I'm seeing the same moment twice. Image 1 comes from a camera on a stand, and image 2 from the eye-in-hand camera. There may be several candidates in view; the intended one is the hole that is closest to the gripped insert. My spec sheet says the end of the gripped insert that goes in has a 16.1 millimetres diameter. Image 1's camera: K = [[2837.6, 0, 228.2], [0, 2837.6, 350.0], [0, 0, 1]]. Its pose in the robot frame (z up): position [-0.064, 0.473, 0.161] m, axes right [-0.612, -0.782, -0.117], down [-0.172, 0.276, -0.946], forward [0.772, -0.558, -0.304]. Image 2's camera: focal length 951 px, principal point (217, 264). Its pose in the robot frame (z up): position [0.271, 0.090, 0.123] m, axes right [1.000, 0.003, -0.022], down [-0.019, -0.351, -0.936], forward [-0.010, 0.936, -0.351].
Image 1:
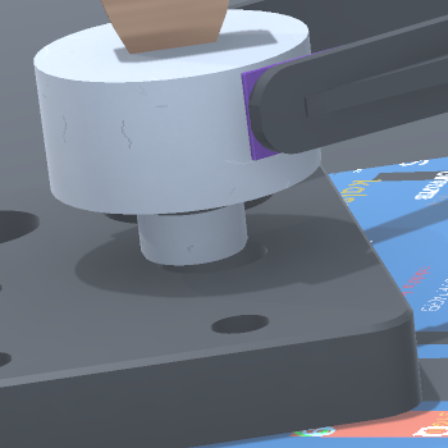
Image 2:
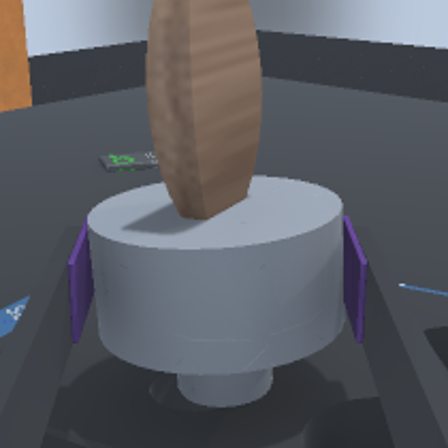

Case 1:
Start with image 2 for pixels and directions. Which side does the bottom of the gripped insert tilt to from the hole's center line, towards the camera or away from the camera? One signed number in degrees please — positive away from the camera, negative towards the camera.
-1
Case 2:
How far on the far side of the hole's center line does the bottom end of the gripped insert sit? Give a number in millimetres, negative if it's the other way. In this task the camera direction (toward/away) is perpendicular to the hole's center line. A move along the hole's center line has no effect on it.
0
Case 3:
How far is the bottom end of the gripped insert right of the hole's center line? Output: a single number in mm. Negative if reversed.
5
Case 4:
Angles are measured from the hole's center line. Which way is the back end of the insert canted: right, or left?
It's canted left.
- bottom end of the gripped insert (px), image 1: (194, 248)
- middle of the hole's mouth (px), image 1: (212, 256)
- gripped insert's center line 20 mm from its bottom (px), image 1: (179, 120)
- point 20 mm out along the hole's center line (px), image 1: (196, 126)
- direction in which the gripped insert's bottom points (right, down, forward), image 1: [0.11, 0.93, 0.34]
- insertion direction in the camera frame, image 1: [0.12, 0.95, 0.30]
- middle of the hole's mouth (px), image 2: (197, 387)
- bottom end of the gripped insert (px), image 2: (225, 385)
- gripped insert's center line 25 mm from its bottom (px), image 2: (216, 246)
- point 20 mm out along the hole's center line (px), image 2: (194, 278)
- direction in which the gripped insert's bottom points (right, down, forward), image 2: [0.06, 0.94, 0.34]
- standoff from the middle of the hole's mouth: 0 mm
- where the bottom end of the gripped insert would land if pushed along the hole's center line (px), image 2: (225, 387)
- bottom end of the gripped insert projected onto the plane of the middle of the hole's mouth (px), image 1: (195, 251)
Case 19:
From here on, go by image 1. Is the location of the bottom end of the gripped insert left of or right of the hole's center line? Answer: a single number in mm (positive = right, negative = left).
-2
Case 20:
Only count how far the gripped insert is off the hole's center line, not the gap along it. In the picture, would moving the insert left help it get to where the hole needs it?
No
